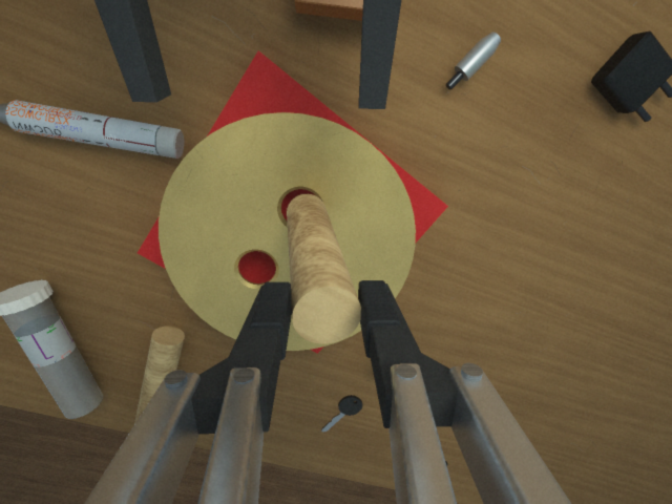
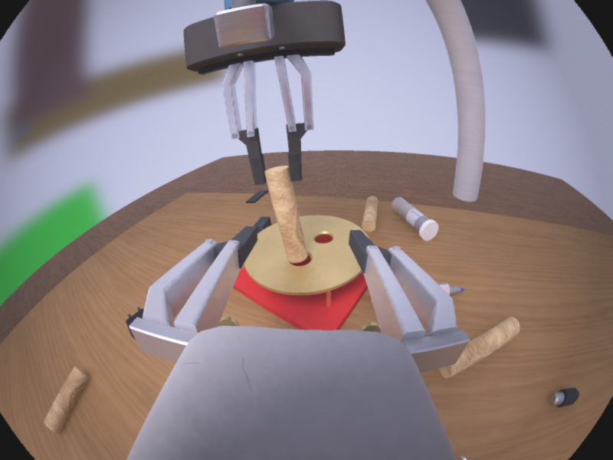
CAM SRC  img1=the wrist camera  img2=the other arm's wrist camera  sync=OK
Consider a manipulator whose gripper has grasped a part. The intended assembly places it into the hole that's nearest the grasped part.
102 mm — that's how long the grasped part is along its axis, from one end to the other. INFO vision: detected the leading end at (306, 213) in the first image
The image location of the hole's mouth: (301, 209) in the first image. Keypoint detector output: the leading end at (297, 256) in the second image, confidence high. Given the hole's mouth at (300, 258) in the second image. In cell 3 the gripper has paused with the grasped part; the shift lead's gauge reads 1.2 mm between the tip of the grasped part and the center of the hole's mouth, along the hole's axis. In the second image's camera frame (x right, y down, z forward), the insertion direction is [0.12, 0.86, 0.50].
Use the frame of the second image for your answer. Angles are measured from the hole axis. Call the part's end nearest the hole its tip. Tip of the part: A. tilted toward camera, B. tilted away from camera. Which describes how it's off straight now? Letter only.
A
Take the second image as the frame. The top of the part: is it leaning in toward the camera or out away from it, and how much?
Out away from the camera, 3 degrees
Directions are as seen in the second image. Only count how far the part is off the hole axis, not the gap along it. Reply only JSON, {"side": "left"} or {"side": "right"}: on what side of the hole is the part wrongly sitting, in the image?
{"side": "left"}
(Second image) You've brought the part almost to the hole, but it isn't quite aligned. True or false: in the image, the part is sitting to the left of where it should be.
True
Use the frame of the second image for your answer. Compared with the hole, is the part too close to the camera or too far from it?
Too far
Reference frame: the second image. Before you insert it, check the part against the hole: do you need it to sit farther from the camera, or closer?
Closer
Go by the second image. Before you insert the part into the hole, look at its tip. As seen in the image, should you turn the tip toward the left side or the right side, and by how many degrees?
The left side, 4 degrees
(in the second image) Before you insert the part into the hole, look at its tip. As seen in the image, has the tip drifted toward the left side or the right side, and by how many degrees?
The right side, 4 degrees
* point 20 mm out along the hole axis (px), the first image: (300, 220)
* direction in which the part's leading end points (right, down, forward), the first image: [-0.14, -0.44, 0.89]
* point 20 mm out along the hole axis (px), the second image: (298, 243)
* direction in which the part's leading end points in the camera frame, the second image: [0.19, 0.88, 0.44]
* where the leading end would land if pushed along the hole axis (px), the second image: (297, 257)
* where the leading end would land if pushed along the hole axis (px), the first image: (306, 212)
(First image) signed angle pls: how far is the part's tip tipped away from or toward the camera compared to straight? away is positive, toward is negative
-3°
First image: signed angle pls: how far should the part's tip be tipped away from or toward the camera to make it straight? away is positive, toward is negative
+3°
